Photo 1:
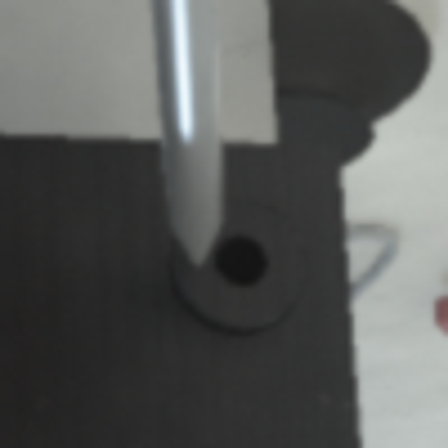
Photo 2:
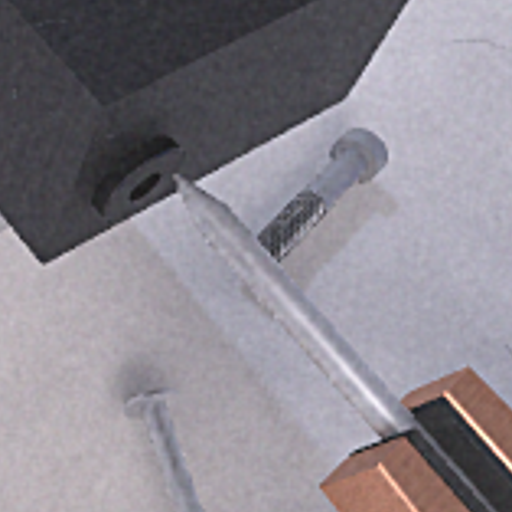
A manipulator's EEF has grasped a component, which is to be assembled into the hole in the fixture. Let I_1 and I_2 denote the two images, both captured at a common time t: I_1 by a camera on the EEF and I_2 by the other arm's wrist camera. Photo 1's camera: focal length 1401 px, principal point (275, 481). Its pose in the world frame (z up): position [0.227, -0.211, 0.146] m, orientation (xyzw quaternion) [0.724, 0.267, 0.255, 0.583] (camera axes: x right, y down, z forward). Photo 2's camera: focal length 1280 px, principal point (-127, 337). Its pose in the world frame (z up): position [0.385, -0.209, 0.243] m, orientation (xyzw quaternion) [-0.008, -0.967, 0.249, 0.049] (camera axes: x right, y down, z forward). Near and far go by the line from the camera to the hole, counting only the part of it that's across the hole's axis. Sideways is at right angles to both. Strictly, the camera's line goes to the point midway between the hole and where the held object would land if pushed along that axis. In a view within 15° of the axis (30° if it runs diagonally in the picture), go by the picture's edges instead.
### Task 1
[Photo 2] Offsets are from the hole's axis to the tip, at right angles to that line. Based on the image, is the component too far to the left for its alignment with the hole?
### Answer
No

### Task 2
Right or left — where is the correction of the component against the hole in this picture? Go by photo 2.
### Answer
Left

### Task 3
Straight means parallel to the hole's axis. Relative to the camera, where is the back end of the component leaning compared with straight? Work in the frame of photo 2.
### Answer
Away from the camera

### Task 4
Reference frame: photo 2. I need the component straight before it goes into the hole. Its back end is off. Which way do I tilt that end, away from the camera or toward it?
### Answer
Toward the camera.
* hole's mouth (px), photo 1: (241, 261)
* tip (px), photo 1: (197, 262)
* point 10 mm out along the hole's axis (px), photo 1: (259, 227)
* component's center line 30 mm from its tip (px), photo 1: (187, 72)
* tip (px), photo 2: (174, 175)
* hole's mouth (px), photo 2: (145, 187)
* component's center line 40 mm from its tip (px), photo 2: (356, 381)
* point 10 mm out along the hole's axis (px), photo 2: (188, 236)
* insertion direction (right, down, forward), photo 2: [-0.55, -0.75, 0.36]
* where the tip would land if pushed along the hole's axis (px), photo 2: (171, 171)
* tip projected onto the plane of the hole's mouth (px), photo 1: (196, 265)

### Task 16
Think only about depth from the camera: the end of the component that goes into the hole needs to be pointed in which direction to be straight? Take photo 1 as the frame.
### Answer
Away from the camera

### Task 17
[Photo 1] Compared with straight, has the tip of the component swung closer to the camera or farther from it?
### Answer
closer
